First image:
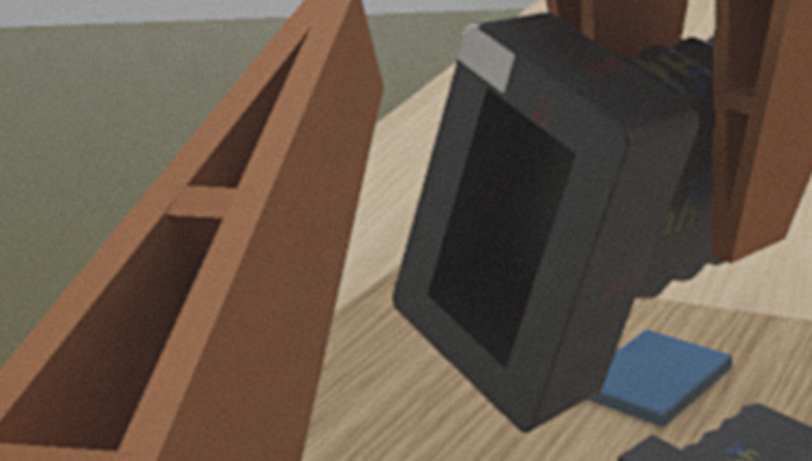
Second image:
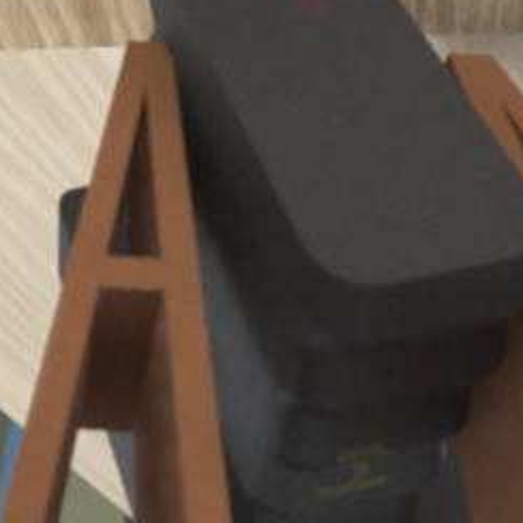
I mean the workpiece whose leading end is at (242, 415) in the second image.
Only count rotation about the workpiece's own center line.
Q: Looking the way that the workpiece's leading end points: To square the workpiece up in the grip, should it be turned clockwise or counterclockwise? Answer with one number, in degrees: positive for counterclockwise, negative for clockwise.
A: -15.3

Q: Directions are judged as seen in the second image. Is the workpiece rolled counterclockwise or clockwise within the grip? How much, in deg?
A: 15.3 degrees counterclockwise

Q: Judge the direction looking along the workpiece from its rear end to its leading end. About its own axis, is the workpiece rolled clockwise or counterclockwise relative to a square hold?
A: counterclockwise

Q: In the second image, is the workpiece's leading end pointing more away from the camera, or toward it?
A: away

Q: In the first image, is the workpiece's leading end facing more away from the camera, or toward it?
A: toward

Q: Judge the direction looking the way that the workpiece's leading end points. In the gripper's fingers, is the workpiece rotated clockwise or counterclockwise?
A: counterclockwise
